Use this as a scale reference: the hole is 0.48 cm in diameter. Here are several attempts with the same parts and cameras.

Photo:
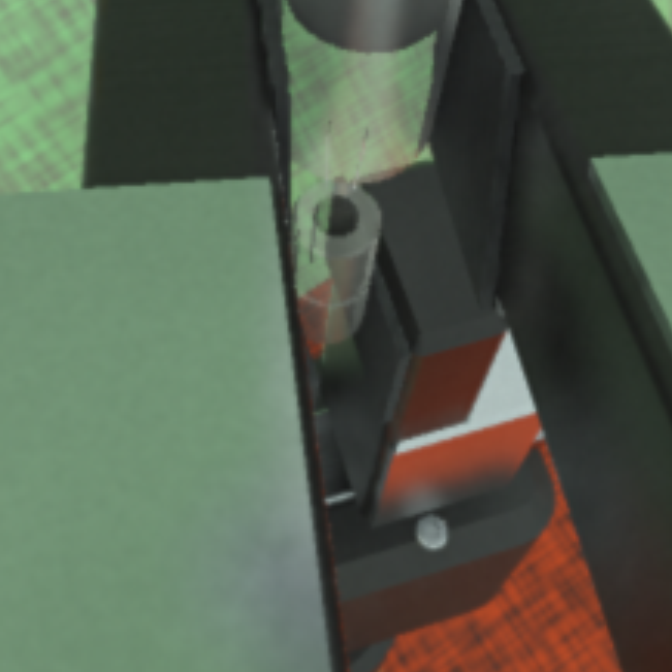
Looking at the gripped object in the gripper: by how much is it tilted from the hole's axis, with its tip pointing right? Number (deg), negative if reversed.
0

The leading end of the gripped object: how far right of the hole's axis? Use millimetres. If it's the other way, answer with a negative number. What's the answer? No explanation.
0.0
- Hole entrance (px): (336, 216)

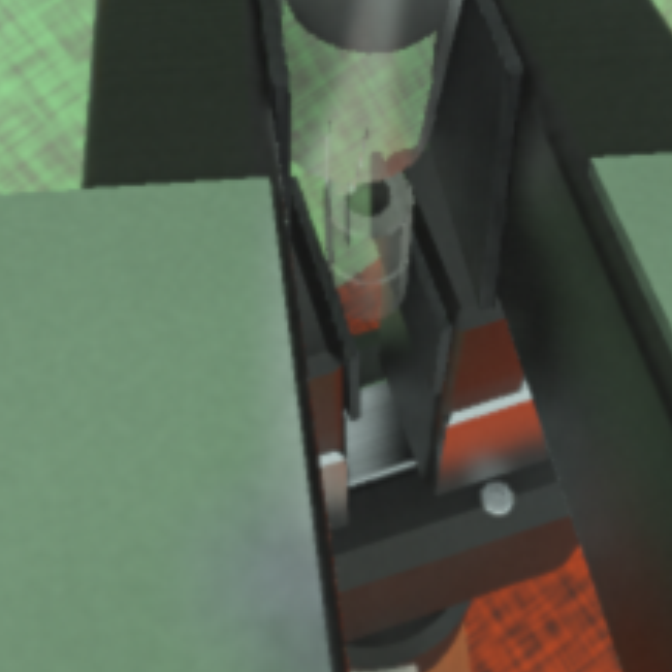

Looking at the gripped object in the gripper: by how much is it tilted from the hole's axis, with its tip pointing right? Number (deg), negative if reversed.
-4

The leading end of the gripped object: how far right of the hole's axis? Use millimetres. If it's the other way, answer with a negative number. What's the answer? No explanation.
-2.7
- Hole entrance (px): (367, 195)
